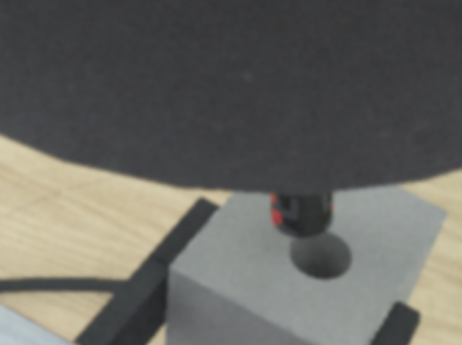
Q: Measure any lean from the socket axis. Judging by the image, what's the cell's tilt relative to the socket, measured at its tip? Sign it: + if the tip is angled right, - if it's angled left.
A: 12°
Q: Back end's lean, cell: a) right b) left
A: b
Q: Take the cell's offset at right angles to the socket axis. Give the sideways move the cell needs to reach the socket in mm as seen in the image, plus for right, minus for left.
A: +5 mm
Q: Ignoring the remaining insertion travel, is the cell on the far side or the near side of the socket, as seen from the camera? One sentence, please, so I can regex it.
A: It is on the far side.
